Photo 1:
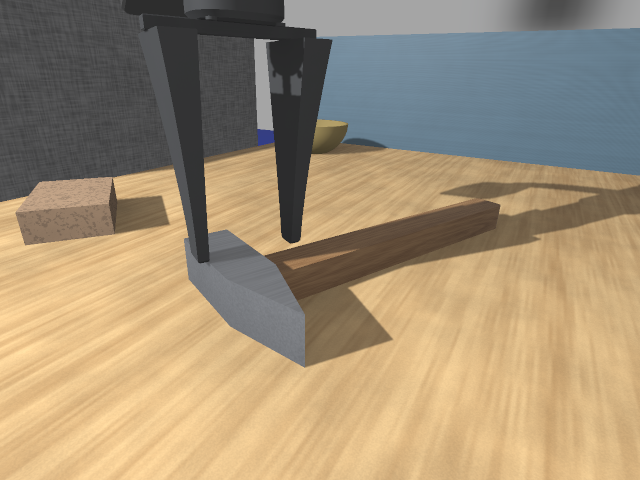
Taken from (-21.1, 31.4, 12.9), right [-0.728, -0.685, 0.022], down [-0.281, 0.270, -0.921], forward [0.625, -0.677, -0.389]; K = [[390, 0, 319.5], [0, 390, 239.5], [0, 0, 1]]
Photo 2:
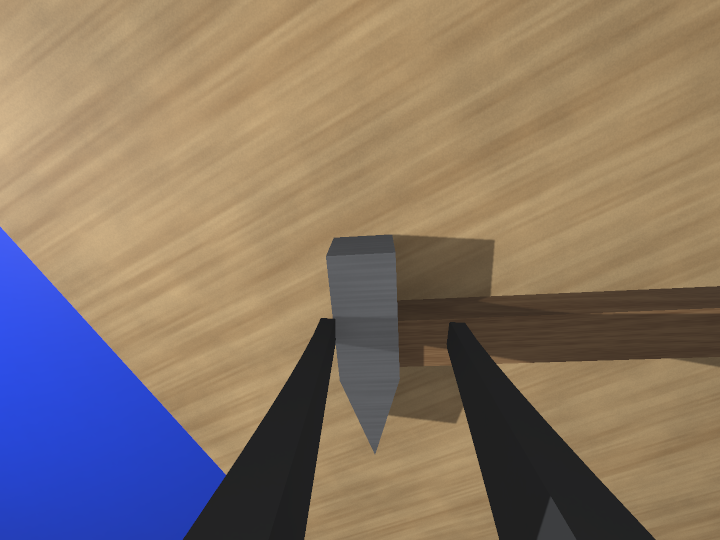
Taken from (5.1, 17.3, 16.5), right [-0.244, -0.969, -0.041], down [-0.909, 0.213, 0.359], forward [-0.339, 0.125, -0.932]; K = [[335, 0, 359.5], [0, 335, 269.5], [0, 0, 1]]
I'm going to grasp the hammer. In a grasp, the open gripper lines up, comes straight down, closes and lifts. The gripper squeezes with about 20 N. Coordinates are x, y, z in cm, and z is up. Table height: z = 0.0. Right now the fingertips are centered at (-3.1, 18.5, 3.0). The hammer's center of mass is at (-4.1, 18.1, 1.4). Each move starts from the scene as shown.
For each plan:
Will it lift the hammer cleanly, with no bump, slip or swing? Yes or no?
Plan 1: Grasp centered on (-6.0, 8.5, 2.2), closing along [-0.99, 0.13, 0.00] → No
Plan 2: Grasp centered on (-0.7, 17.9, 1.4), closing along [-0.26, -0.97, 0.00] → No
